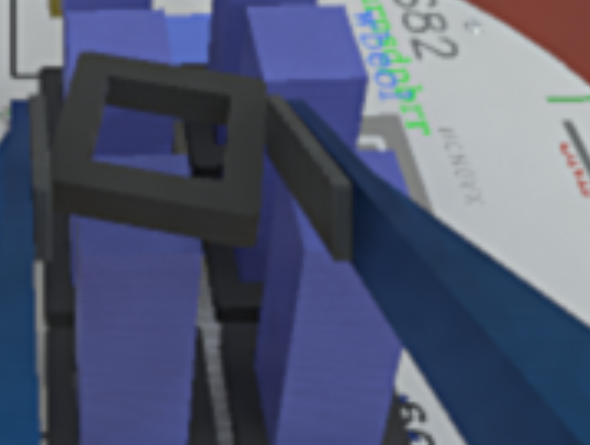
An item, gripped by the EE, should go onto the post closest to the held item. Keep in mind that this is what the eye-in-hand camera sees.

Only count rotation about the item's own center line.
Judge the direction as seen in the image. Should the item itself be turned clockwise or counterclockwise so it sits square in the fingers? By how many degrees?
counterclockwise, 13°
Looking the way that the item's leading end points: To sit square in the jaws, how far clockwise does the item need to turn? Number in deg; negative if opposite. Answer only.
-13
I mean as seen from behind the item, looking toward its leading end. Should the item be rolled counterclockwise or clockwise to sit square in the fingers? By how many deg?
counterclockwise, 13°
